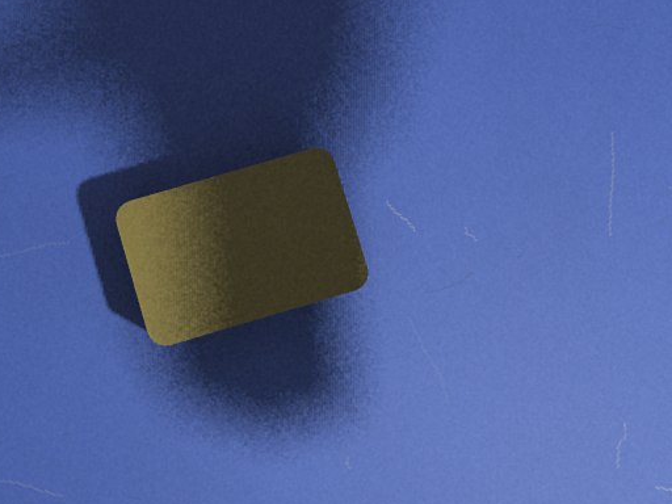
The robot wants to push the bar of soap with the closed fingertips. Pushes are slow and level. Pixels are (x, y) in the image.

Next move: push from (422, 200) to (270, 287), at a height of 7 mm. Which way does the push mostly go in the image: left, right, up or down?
left

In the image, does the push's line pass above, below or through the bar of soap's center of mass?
Below it

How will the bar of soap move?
It slides, and turns clockwise by about 25° (seen from above).
